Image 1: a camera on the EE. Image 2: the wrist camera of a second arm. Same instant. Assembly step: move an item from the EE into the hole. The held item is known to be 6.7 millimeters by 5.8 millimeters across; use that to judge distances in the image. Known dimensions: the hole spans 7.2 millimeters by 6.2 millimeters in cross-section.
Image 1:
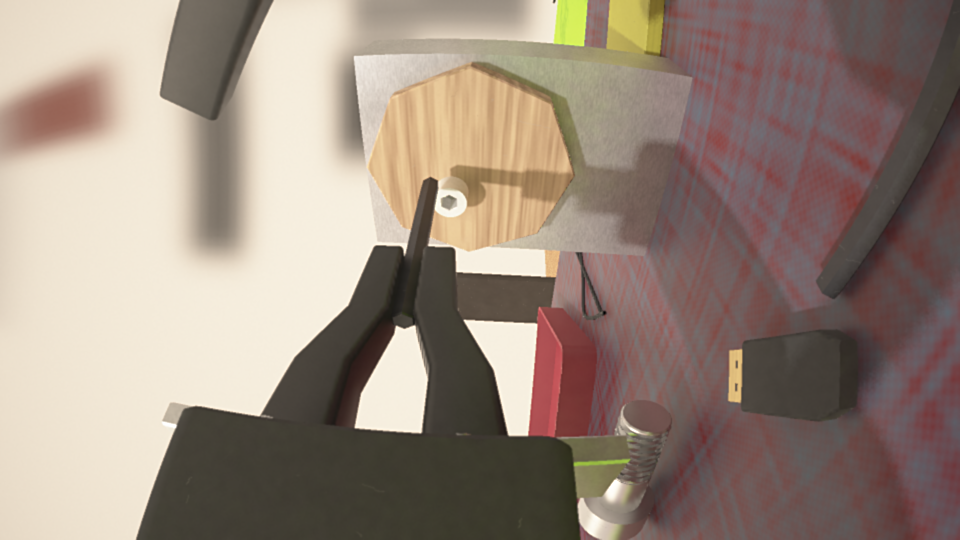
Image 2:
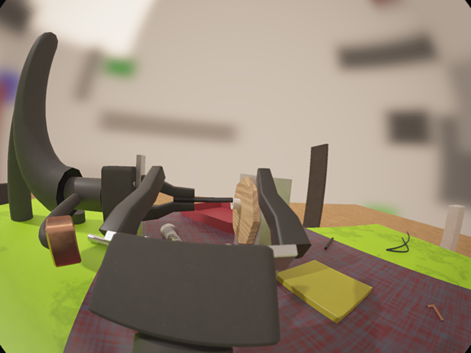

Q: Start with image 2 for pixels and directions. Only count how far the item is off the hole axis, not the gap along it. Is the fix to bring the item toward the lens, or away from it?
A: Away from the lens, 10.5 mm.
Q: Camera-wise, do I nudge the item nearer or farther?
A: farther
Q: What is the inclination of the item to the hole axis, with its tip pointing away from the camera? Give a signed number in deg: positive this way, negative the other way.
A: 0
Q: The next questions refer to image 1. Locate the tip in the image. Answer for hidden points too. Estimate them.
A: (431, 183)
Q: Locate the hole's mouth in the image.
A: (449, 202)
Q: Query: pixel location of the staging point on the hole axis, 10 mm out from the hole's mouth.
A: (446, 217)
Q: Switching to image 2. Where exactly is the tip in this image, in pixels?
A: (232, 200)
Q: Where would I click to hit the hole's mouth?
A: (232, 203)
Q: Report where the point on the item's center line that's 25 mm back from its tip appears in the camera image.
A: (211, 199)
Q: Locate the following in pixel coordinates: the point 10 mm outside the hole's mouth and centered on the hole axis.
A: (224, 203)
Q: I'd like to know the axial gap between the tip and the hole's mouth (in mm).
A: 2.0
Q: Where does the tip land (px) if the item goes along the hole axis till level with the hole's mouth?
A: (234, 200)
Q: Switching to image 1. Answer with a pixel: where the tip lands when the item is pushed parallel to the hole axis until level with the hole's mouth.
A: (431, 181)
